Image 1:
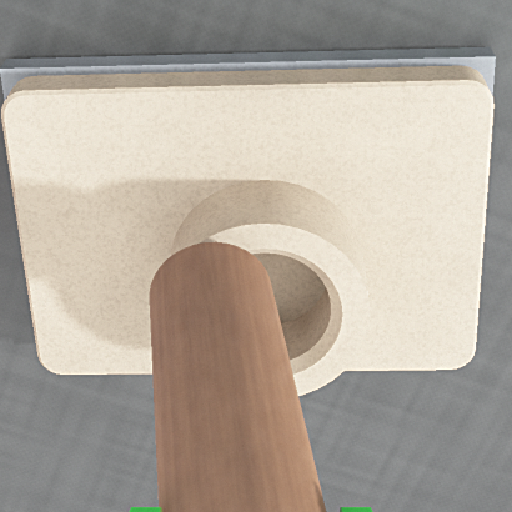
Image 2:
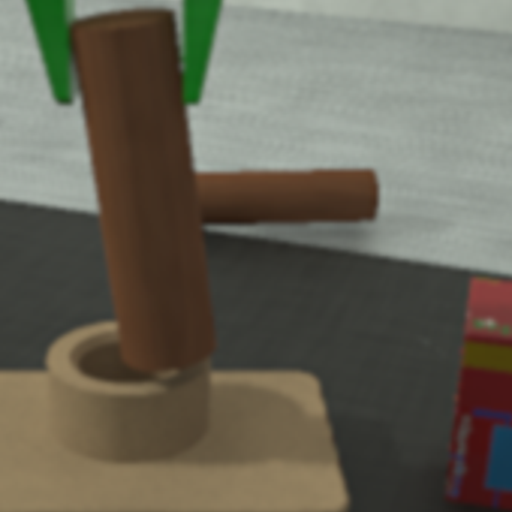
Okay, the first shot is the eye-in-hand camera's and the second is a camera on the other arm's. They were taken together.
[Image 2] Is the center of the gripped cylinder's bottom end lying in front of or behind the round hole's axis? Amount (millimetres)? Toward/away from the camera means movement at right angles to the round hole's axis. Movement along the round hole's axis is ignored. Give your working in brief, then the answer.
Image 2: tip at (169, 349), round hole at (129, 355)
Image 1: tip at (210, 295), round hole at (265, 315)
Let g be the gap along the axis, d the offset away from image 2's camera, and s the offset to the right in image 2
s ≈ 9.1 mm
In image 2 it looks 1.3 mm out along the axis: 0.89 g + 0.45 d - 0.01 s = 1.3
In image 1 it looks -3.2 mm out along the axis: 0.54 g + 0.84 d + 0.06 s = -3.2
Solving: g = 5.7 mm, d = -8.1 mm
=> In front, 8.1 mm
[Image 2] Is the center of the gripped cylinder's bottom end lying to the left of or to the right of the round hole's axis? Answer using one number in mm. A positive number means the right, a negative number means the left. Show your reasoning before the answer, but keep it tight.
Tip at (169, 349), round hole at (129, 355)
Gap along the axis ≈ 5.7 mm
Pushed straight in, it lands at (169, 371)
Its miss has a component of 39.2 px to the right
Scale that way ≈ 4.33 px/mm
Offset = 39.2 / 4.33 = 9.1 mm
=> 9.1
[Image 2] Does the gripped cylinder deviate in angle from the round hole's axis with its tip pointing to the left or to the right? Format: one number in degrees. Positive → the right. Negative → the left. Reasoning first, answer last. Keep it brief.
Tip at (169, 349)
50 mm back along its center line: (138, 136)
If it were straight, that would be at (170, 134)
The difference has a component of 32.0 px to the left
At about 4.81 px/mm, that's 32.0 / 4.81 = 6.7 mm
Its back end leans asin(6.7 / 50) = 8° that way, so its tip points to the right
=> 8
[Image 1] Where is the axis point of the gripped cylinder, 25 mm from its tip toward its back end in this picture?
(222, 380)
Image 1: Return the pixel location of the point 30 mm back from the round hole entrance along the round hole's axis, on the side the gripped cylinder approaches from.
(262, 419)
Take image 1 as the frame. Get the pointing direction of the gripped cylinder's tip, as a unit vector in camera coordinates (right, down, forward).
[-0.11, -0.46, 0.88]
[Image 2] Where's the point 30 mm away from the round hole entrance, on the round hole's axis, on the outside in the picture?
(128, 235)
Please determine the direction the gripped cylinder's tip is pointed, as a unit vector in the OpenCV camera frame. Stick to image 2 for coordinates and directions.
[0.10, 0.91, 0.40]
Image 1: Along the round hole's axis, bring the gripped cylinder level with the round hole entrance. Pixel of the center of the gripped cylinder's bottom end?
(212, 279)
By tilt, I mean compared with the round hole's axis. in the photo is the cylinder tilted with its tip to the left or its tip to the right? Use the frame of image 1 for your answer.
left
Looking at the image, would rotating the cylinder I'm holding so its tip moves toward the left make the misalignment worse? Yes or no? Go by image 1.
Yes
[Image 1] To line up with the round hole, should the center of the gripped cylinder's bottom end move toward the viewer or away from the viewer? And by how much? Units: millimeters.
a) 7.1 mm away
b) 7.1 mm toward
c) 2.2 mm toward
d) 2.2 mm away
a
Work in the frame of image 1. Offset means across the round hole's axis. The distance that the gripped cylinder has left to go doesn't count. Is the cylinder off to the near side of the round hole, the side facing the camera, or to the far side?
near
